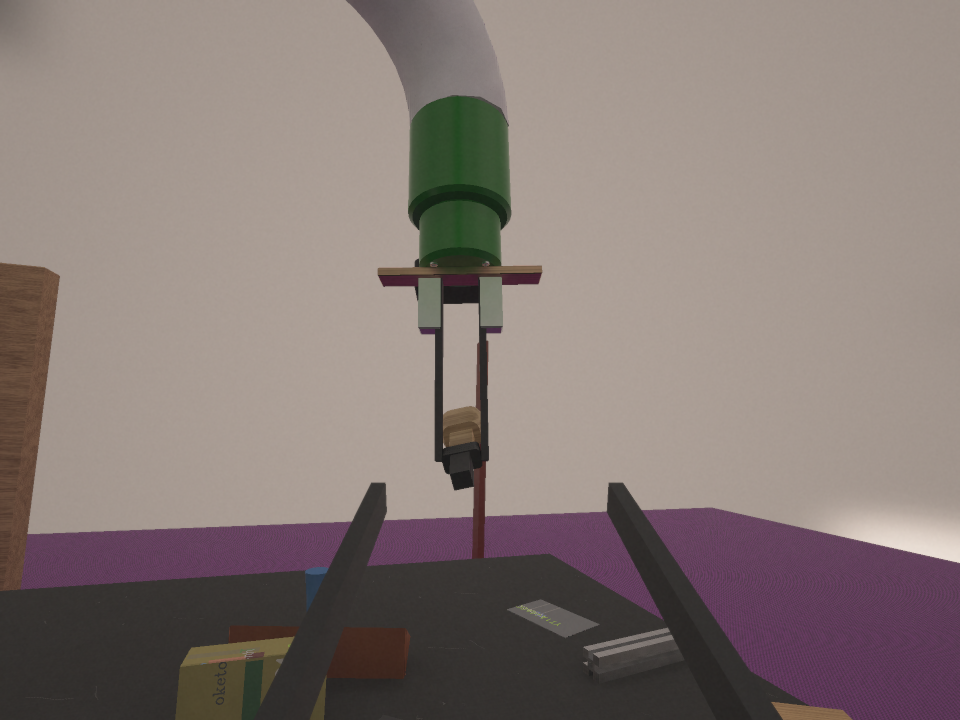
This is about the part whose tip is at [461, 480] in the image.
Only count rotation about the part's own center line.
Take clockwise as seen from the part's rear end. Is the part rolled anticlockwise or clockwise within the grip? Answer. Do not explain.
Clockwise

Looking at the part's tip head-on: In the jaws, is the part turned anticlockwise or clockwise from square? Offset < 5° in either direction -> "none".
Anticlockwise
